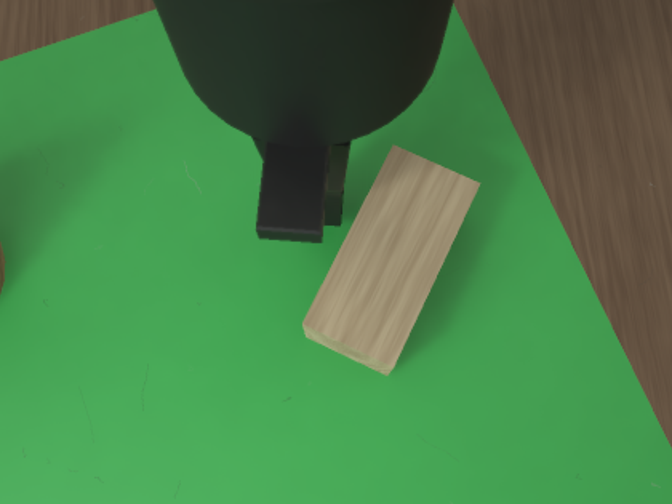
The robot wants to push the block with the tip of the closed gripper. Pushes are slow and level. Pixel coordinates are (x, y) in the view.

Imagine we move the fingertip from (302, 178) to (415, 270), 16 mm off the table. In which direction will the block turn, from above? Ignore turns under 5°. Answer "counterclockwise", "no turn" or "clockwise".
clockwise
